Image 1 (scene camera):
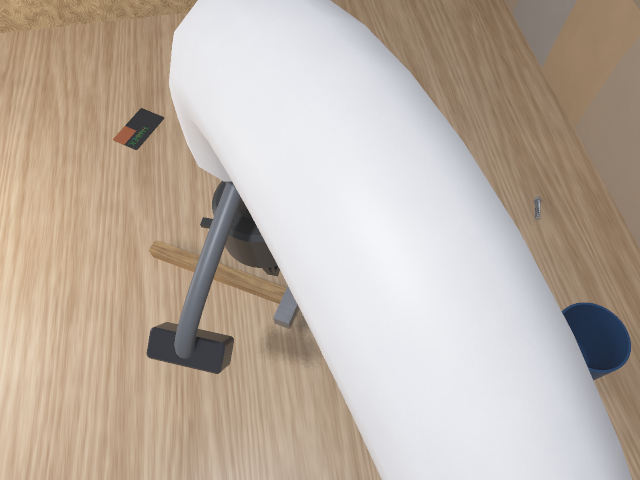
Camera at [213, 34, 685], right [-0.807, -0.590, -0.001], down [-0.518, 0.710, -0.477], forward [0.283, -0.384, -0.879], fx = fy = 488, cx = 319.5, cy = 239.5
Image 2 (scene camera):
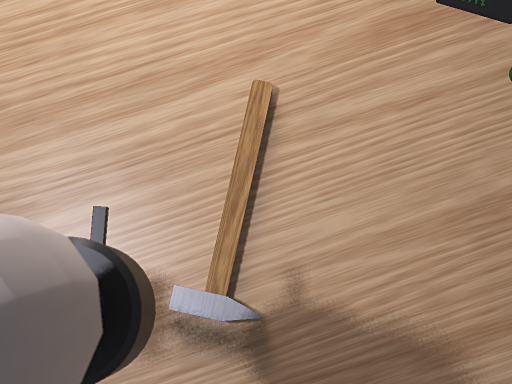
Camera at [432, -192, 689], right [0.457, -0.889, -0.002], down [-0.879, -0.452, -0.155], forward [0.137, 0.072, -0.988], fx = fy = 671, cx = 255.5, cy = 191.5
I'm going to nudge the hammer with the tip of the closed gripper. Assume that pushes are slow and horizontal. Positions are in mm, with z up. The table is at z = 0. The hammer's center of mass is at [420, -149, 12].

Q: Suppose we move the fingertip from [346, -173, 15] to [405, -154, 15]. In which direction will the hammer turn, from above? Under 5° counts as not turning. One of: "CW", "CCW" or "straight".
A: straight
